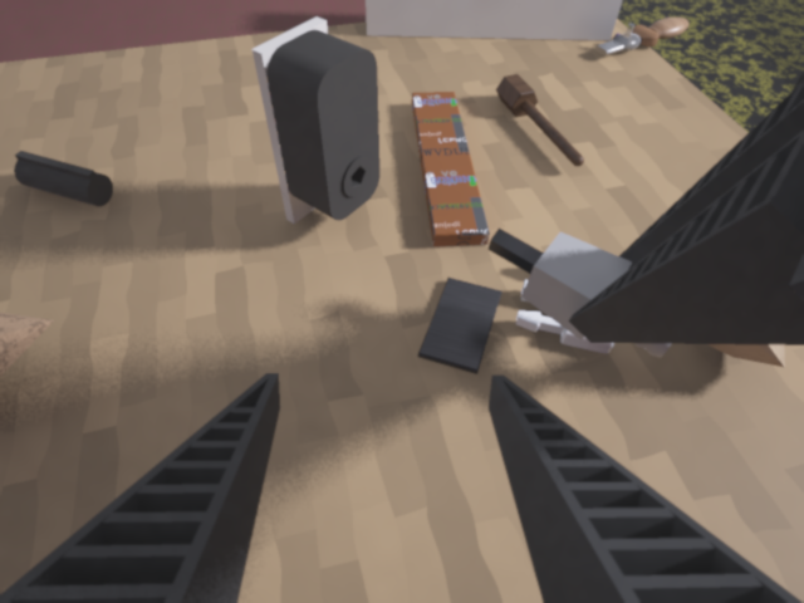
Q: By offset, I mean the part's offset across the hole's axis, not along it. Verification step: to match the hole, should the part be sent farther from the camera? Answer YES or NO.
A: YES

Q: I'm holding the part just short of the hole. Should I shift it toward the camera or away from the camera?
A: I should shift it away from the camera.

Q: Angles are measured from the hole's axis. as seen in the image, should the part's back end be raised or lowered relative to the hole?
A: it should be raised.

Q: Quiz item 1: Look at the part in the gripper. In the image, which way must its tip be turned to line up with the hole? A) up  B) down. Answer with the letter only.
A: B

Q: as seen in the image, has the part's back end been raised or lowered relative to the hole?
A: it's been lowered.

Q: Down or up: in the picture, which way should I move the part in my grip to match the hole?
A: down

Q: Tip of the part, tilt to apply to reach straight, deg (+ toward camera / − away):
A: -5°
